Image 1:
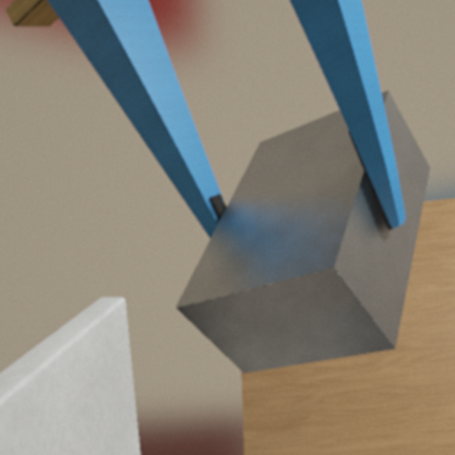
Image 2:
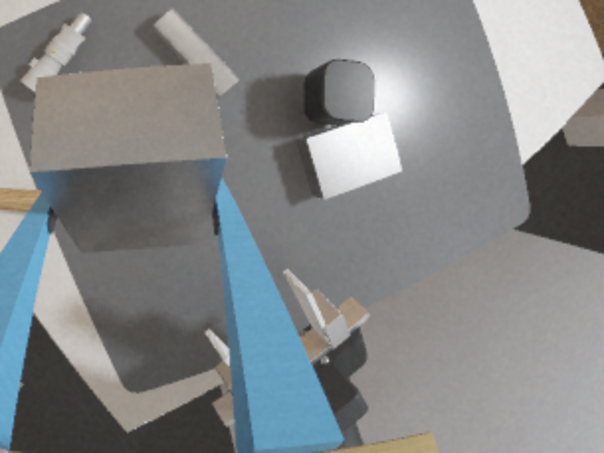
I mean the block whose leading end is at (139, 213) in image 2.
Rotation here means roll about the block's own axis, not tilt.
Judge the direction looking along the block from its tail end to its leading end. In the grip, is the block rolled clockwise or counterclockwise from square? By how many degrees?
Counterclockwise, 5°
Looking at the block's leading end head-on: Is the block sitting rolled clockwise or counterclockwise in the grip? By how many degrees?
Clockwise, 5°
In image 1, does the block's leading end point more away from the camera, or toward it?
Toward
